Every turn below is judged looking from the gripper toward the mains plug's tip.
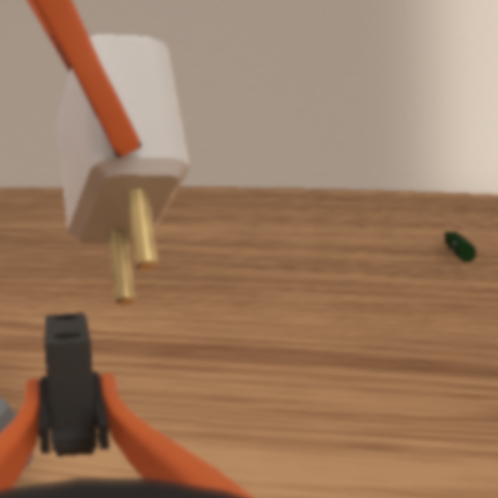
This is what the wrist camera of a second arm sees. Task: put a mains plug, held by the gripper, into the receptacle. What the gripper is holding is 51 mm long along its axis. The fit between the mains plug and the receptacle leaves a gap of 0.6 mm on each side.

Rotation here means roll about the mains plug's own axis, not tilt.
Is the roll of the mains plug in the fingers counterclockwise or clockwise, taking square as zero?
Counterclockwise
